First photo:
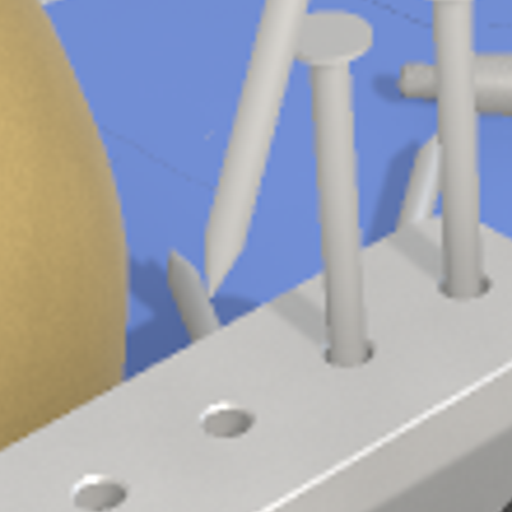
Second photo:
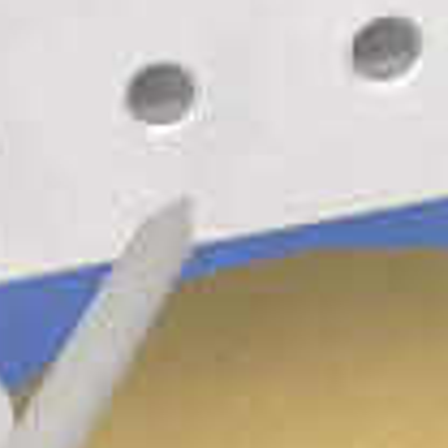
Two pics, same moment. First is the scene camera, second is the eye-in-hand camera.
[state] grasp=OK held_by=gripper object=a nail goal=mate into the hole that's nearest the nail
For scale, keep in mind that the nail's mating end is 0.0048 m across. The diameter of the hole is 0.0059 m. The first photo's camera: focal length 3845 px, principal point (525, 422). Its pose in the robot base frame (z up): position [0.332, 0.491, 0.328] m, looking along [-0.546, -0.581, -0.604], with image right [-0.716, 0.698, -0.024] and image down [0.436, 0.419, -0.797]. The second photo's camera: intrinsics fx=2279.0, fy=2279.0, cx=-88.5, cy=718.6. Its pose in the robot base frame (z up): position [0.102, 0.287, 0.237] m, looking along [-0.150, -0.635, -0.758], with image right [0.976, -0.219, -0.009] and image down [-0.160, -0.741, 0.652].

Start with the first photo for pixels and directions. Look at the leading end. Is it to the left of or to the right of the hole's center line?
left
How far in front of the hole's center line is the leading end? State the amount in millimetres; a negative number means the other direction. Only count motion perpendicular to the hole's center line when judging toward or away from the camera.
+0.3
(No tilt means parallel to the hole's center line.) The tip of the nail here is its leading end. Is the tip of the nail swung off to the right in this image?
No.
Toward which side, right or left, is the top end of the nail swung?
right
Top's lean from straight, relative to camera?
9° away from the camera.
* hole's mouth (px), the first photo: (226, 420)
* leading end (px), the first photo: (209, 295)
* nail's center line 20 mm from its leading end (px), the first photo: (249, 143)
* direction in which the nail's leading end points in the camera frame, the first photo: [-0.27, 0.87, 0.42]
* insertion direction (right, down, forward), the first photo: [0.02, 0.80, 0.60]
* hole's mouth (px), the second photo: (162, 98)
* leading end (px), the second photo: (187, 200)
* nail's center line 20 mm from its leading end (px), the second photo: (117, 320)
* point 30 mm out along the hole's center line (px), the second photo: (190, 268)
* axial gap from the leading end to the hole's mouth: 18.8 mm
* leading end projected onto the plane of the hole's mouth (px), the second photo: (170, 98)
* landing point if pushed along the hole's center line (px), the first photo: (221, 422)
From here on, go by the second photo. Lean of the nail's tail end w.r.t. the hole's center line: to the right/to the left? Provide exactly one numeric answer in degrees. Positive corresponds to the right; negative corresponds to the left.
-20
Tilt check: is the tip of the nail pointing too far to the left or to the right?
right
